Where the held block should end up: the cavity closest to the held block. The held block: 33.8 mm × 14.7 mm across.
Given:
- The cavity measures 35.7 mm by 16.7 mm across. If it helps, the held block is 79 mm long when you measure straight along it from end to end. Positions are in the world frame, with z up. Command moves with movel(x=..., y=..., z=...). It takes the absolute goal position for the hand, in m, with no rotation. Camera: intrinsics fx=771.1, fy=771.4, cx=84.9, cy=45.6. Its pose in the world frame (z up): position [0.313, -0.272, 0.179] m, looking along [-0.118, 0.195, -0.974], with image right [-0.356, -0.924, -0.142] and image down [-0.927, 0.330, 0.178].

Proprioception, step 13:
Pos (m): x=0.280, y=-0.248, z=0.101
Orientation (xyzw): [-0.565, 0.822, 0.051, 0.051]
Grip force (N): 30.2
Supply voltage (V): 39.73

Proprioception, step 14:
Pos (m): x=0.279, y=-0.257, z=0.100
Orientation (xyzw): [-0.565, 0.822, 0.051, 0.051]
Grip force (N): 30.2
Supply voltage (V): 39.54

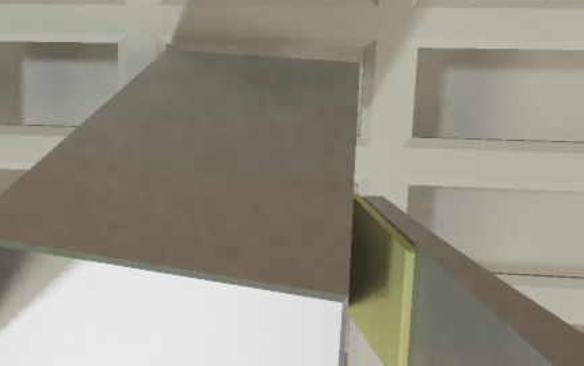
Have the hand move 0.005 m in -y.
movel(x=0.279, y=-0.262, z=0.100)
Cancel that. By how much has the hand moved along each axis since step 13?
x=-0.001, y=-0.009, z=-0.001
